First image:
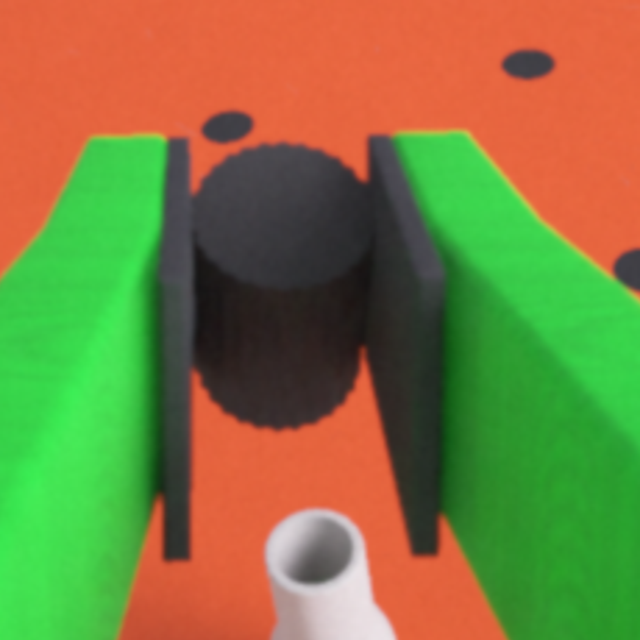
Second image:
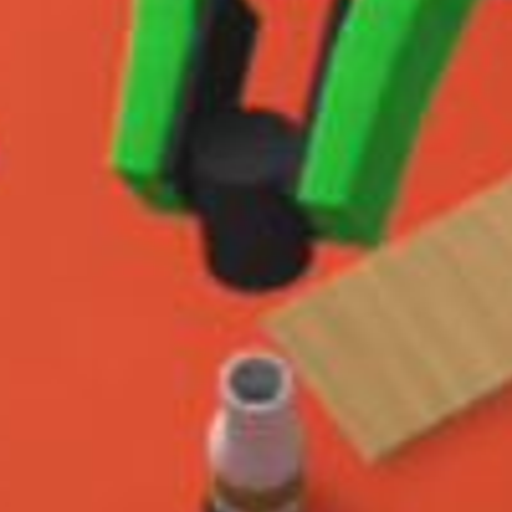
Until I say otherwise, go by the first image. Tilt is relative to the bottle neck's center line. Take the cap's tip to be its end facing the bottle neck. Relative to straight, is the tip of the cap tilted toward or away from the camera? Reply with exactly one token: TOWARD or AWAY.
AWAY
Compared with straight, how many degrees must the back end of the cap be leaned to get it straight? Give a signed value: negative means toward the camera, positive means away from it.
+12°
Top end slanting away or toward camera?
toward
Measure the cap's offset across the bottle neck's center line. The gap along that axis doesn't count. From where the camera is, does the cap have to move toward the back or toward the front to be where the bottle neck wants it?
back
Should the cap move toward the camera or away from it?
away
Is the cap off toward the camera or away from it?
toward
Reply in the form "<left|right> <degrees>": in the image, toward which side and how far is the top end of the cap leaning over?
right 7
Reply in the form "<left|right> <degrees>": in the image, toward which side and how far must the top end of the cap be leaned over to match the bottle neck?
left 7
